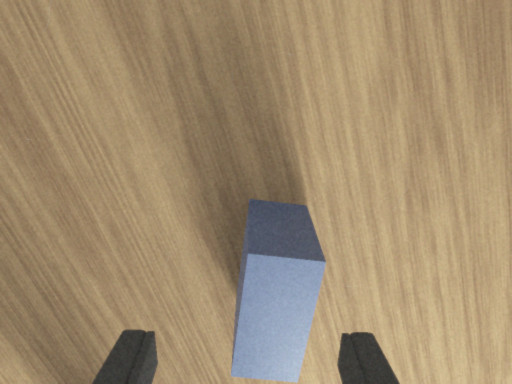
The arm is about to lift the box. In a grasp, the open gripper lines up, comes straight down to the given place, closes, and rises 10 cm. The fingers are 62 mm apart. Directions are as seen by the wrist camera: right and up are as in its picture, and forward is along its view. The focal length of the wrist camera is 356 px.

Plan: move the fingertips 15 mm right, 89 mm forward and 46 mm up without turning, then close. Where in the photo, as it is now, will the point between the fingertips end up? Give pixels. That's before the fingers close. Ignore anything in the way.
[277, 203]

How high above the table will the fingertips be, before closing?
17 mm

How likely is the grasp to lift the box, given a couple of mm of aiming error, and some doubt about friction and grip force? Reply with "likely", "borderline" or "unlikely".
borderline

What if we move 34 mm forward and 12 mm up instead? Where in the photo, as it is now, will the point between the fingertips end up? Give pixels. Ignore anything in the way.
[249, 285]

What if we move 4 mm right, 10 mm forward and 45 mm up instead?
[260, 213]

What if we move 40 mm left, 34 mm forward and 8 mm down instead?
[157, 332]
